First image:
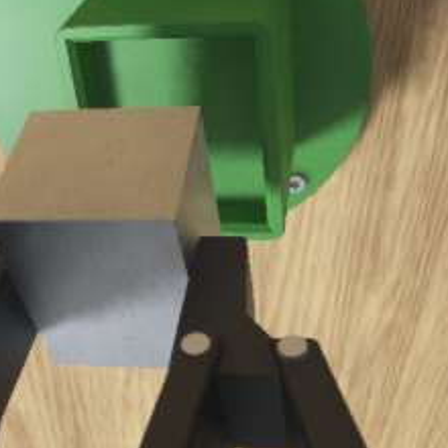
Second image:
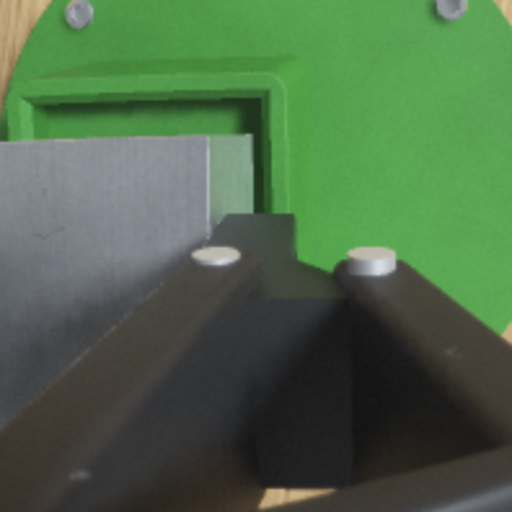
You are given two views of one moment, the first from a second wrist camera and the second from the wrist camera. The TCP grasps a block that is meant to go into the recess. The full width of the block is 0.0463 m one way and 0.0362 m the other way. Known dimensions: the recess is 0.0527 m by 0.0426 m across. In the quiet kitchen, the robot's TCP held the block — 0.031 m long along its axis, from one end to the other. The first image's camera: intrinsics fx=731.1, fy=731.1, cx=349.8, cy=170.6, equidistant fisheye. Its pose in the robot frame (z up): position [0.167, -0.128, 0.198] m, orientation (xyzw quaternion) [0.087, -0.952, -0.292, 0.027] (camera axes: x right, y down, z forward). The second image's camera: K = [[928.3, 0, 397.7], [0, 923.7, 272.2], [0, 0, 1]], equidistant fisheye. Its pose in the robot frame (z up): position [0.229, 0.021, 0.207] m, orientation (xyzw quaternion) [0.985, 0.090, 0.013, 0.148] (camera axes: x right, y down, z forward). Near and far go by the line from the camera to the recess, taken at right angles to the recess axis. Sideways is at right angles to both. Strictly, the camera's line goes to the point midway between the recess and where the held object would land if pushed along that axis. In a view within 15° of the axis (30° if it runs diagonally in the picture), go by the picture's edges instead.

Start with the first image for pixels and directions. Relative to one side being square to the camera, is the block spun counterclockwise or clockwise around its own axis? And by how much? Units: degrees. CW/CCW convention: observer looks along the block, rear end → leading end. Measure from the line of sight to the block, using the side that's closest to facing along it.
22.6° counterclockwise
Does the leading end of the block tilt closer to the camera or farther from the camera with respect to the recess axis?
Closer
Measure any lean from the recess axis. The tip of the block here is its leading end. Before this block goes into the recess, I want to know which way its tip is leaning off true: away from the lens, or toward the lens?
Toward the lens
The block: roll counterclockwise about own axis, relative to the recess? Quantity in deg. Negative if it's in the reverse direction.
0.2
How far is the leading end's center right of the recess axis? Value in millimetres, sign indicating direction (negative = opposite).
-4.3
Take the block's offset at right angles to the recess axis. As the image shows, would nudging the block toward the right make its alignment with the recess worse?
No
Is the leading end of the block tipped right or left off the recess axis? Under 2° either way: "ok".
Left
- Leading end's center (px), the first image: x=134, y=191
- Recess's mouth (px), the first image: x=173, y=141
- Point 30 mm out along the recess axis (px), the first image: x=145, y=217
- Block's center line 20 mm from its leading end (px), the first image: x=116, y=260
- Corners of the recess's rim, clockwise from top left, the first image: x=72, y=45, x=253, y=40, x=267, y=227, x=110, y=225
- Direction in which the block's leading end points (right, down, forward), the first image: [-0.02, -0.68, 0.74]
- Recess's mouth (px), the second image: x=148, y=246
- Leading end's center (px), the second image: x=143, y=283
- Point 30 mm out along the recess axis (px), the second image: x=98, y=300
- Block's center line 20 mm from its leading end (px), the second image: x=102, y=306
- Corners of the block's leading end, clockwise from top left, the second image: x=33, y=140, x=252, y=134, x=259, y=425, x=49, y=418
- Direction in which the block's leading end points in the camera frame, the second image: [0.02, -0.15, 0.99]
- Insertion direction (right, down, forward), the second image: [0.00, -0.29, 0.96]
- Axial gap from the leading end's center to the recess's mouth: 20.9 mm
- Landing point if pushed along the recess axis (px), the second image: x=173, y=247
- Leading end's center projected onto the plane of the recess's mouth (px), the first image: x=155, y=140
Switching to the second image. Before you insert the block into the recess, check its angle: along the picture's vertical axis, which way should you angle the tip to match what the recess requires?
Up
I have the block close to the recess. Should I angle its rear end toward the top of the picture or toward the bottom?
Bottom
